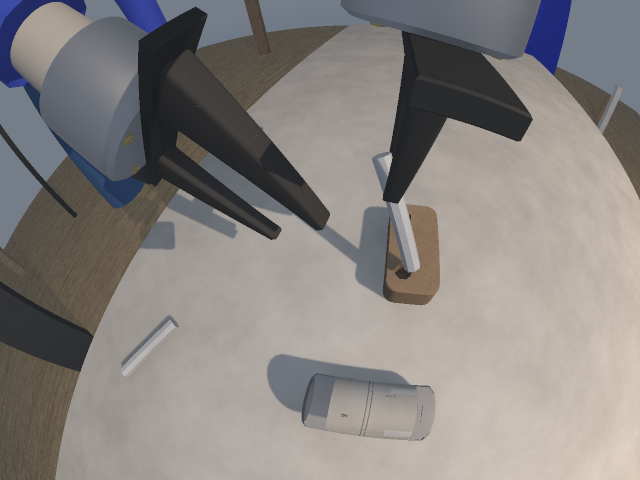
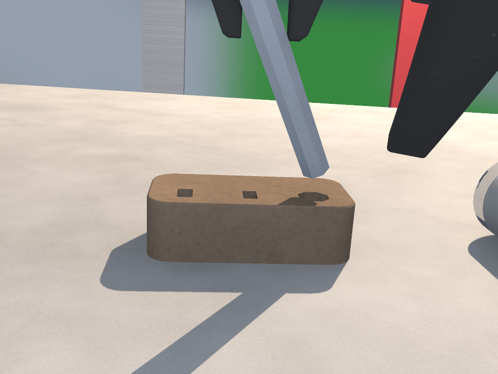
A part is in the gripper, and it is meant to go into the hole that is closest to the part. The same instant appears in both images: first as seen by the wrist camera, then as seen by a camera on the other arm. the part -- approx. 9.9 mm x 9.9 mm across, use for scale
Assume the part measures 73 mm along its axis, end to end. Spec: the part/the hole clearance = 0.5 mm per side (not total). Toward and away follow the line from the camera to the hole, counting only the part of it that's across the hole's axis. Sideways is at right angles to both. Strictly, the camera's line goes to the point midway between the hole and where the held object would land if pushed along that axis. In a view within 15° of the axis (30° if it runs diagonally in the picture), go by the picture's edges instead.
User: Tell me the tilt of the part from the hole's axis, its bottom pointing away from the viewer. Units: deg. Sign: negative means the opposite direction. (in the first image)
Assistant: -18.4
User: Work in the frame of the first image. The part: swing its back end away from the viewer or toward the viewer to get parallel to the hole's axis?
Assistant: toward
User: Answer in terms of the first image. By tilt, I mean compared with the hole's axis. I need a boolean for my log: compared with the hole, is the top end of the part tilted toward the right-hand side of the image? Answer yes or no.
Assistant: no
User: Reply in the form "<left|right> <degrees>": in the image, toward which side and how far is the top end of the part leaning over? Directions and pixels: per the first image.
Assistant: left 26.4
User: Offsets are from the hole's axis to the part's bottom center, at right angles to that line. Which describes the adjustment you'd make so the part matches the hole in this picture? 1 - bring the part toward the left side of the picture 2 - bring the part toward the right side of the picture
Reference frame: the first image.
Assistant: 1
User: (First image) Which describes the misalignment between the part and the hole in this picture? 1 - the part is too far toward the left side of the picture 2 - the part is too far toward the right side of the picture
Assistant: 2
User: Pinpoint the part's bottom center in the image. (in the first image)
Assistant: (412, 267)
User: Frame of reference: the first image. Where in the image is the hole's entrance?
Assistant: (403, 271)
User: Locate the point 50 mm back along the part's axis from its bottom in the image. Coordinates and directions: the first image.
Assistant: (393, 195)
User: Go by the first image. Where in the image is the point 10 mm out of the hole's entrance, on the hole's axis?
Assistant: (405, 264)
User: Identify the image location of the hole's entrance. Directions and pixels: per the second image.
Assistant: (313, 196)
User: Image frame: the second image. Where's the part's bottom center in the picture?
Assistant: (315, 169)
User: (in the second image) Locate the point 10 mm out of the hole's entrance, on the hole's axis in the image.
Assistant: (315, 169)
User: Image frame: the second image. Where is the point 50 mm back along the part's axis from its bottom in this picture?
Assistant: (275, 50)
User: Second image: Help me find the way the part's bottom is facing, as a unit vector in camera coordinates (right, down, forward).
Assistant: [0.32, 0.72, 0.61]
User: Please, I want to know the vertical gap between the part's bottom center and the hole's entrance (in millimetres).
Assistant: 9.1 mm
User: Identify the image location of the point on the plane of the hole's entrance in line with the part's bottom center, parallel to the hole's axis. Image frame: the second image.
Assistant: (313, 192)
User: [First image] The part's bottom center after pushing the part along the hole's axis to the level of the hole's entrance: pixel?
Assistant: (409, 273)
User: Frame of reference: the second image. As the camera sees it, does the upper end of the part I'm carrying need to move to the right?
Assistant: Yes
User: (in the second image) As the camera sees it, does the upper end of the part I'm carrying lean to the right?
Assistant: No
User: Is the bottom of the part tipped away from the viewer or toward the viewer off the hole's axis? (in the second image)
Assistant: away
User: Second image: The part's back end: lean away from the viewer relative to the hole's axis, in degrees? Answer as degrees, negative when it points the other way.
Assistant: -26.3
